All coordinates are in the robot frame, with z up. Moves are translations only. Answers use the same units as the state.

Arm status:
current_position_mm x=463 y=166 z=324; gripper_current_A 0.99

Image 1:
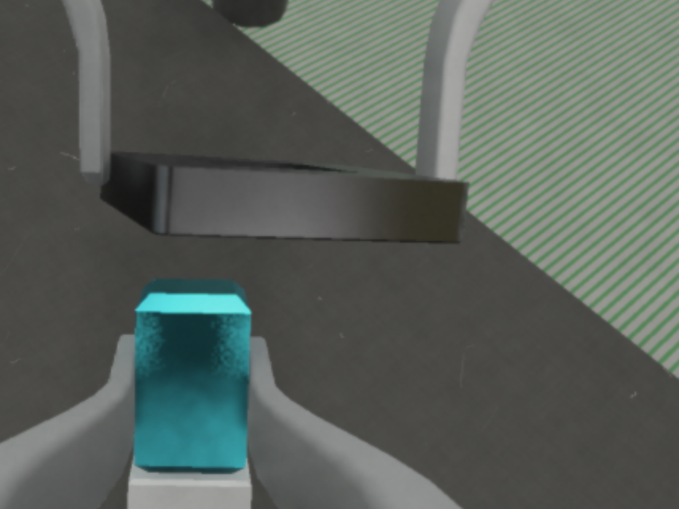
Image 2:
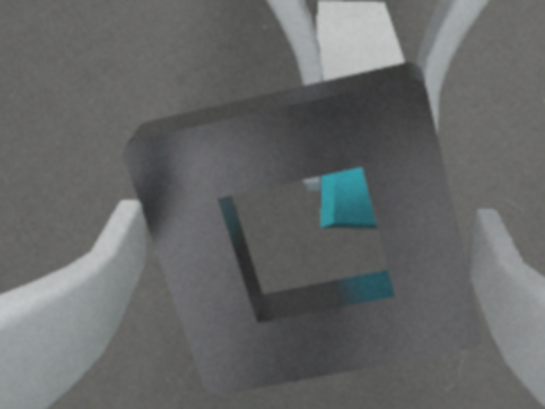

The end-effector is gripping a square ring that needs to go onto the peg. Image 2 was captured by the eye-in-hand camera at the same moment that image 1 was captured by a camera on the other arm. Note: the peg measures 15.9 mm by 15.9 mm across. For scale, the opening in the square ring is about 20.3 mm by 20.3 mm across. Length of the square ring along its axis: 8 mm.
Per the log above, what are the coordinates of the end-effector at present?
x=463 y=166 z=324
